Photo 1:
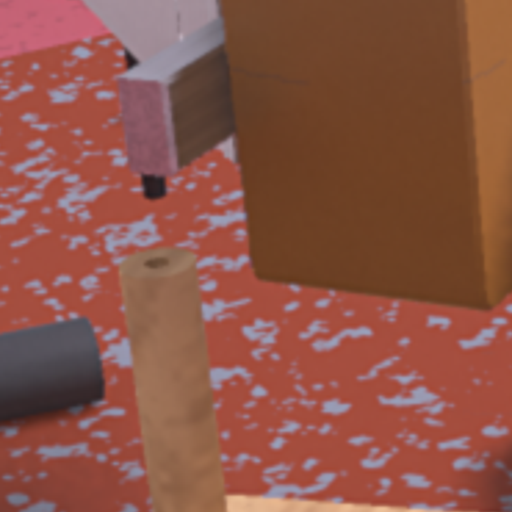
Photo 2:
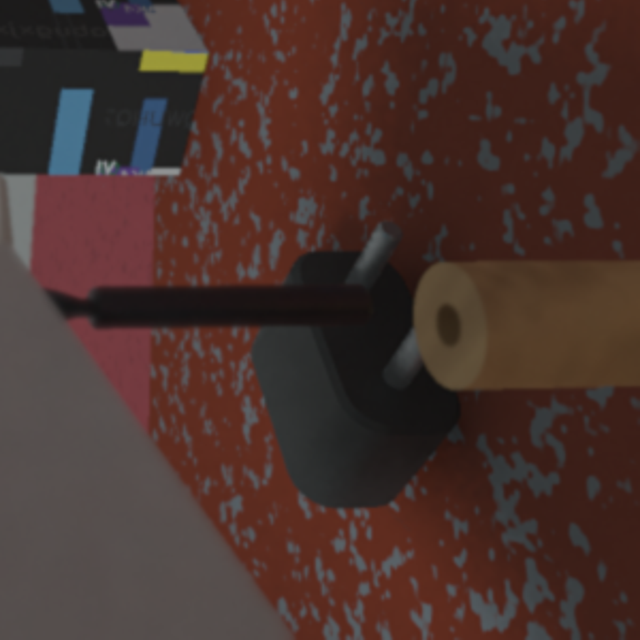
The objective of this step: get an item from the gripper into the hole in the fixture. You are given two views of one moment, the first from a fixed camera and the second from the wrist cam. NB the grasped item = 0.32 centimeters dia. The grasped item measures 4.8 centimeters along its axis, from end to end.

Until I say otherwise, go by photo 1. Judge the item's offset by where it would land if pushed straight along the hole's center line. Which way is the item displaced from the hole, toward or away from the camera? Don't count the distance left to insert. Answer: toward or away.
away

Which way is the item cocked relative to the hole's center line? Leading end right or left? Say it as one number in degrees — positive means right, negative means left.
0
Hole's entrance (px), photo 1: (157, 262)
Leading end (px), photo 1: (155, 196)
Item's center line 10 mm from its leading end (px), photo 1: (145, 121)
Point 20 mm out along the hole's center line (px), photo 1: (137, 113)
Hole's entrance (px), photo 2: (448, 325)
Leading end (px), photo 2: (364, 304)
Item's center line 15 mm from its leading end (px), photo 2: (175, 306)
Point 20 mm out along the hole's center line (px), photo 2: (205, 328)
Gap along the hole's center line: 8.0 mm
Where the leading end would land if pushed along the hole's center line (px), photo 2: (460, 303)
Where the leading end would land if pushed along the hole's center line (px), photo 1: (163, 254)
